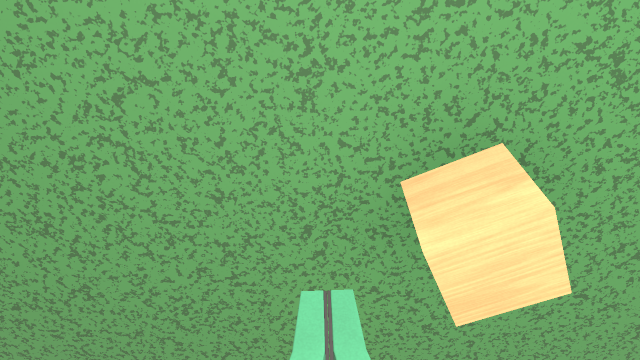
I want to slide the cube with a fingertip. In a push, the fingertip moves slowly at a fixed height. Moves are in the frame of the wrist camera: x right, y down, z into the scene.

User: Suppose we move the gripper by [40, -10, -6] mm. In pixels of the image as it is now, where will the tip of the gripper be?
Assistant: [451, 275]

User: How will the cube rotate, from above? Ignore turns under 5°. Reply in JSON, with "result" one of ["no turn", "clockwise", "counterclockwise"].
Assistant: {"result": "no turn"}

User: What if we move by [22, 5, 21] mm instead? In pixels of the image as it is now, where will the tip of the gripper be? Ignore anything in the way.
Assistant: [382, 297]

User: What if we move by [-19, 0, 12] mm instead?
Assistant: [275, 290]

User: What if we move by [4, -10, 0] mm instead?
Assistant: [338, 269]

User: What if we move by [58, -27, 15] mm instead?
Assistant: [483, 216]

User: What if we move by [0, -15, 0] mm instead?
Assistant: [327, 255]

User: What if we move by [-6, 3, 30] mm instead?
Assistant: [312, 285]
